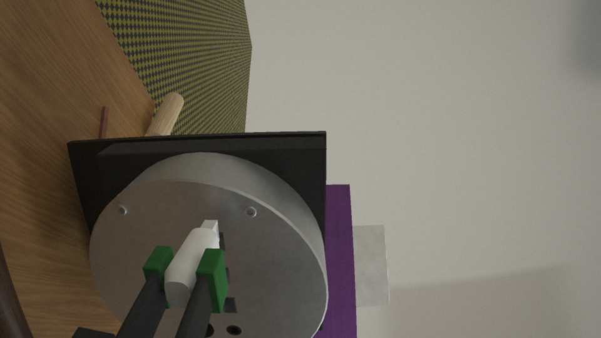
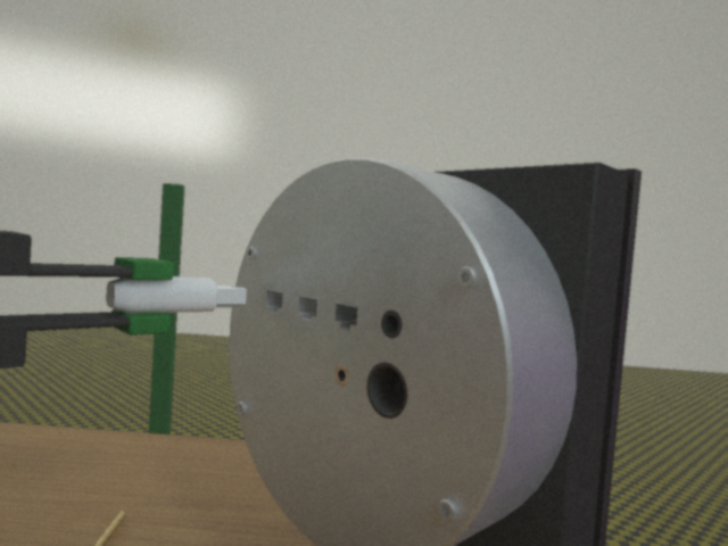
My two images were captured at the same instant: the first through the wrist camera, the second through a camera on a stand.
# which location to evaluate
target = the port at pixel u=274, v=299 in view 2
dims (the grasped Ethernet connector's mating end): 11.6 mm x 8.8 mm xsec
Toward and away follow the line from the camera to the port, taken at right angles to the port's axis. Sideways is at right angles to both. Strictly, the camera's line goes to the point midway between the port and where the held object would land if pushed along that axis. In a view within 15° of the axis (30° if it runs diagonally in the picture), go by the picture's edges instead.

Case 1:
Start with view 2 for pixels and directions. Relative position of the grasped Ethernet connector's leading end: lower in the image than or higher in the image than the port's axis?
higher

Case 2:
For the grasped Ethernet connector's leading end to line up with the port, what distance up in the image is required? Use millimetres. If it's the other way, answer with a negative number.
-3

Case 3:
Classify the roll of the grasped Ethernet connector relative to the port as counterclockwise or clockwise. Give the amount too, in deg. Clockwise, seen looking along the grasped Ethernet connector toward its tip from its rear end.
clockwise, 1 deg

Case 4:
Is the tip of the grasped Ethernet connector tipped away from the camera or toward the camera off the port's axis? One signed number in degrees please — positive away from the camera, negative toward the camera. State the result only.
-5

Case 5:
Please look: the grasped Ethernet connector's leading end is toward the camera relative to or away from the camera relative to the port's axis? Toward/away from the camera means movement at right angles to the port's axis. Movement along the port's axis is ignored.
away

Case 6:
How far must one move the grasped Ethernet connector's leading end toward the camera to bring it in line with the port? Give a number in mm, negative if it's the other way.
13
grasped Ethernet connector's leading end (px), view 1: (212, 230)
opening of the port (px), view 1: (217, 241)
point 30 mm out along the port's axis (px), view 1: (205, 275)
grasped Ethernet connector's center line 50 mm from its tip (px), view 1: (182, 286)
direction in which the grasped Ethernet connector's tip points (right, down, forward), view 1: [0.00, -0.27, 0.96]
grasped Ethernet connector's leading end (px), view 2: (240, 294)
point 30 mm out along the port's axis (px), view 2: (214, 300)
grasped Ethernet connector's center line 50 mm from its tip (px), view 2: (126, 294)
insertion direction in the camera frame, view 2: [0.71, 0.02, 0.70]
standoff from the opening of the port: 10 mm
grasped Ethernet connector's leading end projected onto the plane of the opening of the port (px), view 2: (258, 294)
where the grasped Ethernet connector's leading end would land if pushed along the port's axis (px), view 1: (216, 221)

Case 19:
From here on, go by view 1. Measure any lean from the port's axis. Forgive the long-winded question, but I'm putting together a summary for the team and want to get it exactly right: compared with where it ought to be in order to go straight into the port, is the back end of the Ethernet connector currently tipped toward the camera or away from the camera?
Toward

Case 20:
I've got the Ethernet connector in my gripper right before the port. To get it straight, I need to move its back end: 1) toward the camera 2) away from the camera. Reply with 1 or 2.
2
